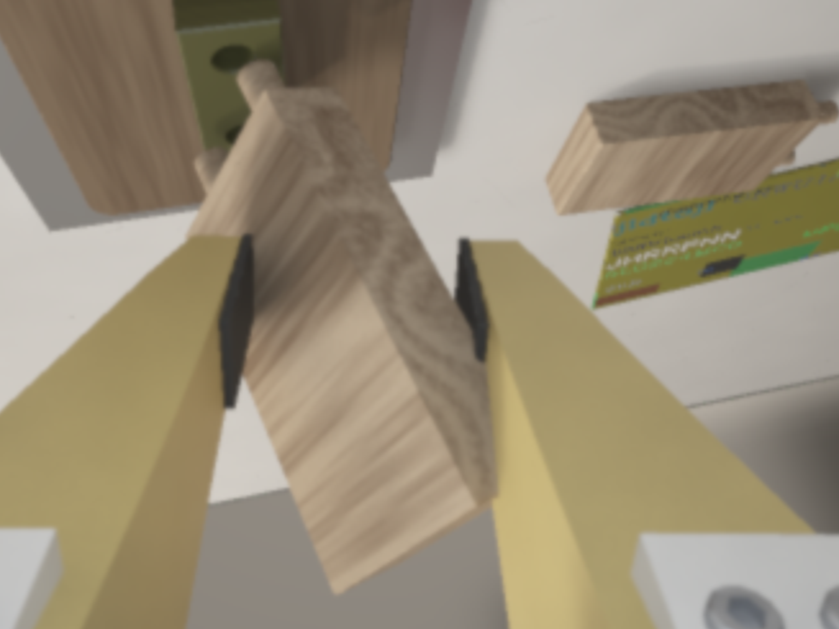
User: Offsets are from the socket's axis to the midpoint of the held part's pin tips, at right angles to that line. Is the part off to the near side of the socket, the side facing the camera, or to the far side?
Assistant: far
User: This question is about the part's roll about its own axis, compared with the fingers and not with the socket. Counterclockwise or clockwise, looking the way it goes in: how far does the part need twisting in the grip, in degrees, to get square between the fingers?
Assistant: counterclockwise, 29 degrees
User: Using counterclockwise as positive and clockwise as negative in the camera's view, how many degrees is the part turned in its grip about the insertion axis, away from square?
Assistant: -29°
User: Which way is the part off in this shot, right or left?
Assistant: It's off to the left.
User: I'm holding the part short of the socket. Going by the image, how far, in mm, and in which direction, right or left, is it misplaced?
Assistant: 2 mm, left
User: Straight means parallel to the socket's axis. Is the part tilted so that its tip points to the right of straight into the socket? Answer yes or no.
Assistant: no
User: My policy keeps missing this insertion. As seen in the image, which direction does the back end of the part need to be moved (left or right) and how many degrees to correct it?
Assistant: Left, 15 degrees
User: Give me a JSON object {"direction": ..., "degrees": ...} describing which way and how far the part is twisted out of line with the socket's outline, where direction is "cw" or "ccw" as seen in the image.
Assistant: {"direction": "cw", "degrees": 27}
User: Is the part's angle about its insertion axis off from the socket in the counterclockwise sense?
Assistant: No.
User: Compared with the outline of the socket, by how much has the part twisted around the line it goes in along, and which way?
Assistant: Clockwise, 27°.
